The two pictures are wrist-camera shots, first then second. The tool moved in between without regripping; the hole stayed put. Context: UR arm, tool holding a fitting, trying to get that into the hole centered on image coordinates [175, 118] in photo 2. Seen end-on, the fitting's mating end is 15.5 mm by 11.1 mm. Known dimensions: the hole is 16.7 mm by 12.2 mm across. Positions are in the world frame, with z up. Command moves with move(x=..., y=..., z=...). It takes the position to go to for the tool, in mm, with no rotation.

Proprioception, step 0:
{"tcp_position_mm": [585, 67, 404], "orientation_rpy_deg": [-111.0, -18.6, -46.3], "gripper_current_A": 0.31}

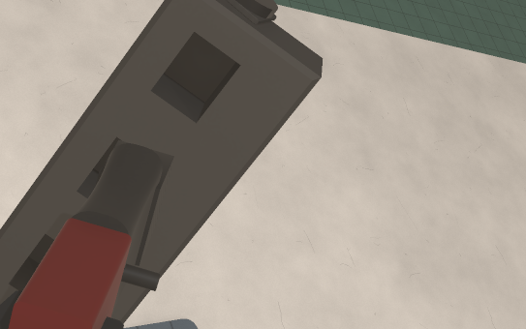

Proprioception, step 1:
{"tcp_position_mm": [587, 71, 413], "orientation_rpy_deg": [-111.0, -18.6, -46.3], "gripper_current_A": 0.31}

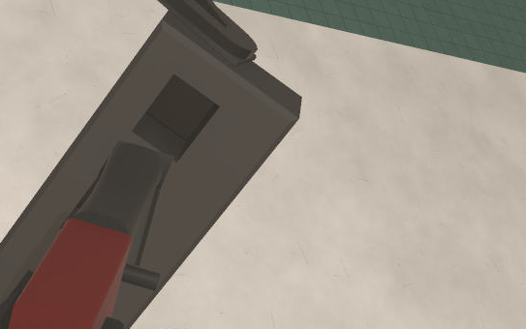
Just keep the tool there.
move(x=587, y=71, z=413)
